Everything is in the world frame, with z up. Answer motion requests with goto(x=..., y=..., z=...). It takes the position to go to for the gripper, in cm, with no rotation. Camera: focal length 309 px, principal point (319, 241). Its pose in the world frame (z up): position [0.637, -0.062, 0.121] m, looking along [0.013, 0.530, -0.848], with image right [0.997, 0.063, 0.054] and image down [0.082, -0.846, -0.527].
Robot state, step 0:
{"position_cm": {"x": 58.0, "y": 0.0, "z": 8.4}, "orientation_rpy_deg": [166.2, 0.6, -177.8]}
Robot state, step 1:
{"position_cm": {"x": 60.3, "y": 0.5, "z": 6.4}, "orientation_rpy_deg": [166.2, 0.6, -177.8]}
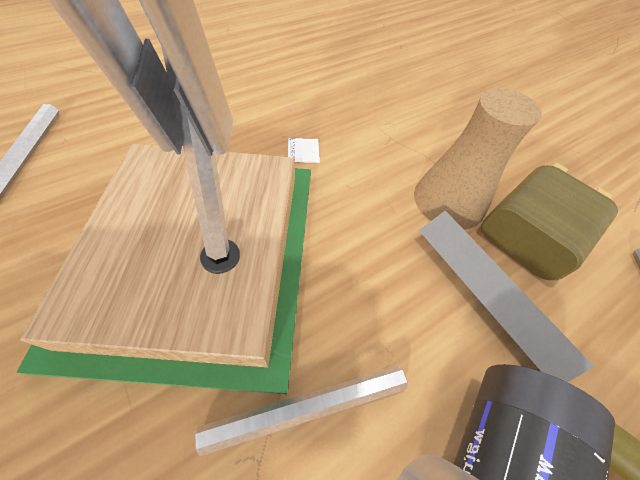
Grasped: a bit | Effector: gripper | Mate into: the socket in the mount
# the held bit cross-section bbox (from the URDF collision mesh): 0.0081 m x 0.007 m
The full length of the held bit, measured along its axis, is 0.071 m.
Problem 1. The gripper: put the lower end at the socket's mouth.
goto(x=60.2, y=0.6, z=6.1)
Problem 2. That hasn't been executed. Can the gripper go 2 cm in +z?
goto(x=60.3, y=0.5, z=8.4)
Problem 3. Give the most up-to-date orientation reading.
[166.2, 0.6, -177.8]
